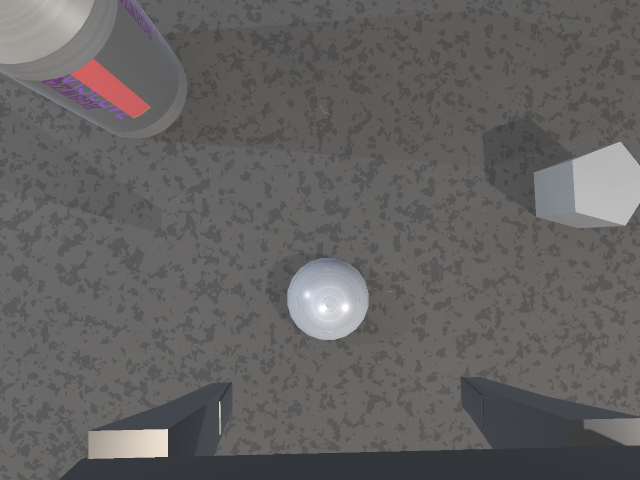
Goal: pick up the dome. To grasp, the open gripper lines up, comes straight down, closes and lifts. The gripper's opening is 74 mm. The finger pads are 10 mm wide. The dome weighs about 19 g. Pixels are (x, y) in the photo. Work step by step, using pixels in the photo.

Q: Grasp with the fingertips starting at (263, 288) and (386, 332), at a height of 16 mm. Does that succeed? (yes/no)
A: Way in: clear.
The fingers overlap it by 9 mm from their tips.
They meet a corner or a slope.
That's too steep for friction to hold.
Answer: no
